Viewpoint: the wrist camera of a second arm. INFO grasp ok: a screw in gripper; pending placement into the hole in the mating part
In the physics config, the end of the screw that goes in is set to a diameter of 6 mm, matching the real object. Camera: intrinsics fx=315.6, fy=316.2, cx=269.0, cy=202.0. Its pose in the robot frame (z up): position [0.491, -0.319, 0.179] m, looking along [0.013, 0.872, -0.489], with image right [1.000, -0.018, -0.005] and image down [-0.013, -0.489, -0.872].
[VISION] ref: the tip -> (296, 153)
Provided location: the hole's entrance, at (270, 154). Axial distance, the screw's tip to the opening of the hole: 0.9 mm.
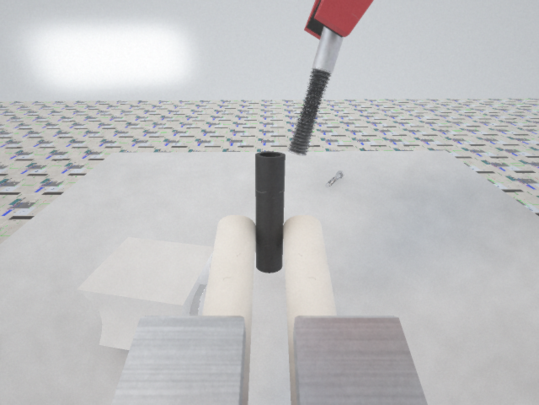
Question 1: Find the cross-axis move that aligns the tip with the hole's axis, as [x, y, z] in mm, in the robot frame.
[-7.8, 1.8, -0.2]

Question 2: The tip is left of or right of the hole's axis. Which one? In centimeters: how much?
Right, 0.79 cm
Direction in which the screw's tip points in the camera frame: [-0.27, 0.91, 0.32]

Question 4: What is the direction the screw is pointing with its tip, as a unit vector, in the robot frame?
[-0.27, -0.16, -0.95]
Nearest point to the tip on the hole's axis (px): (270, 151)

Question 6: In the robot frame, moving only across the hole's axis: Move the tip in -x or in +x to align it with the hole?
-x
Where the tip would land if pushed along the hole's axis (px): (296, 156)

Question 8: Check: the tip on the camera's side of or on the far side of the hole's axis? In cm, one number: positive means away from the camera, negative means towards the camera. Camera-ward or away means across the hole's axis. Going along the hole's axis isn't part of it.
-0.13

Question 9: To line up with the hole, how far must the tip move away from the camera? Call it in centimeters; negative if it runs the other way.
0.13
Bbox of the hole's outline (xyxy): [259, 152, 280, 156]

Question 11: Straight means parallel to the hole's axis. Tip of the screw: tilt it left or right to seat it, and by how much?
Right by 15°

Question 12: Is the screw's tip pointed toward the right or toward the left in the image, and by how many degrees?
Toward the left, 15°
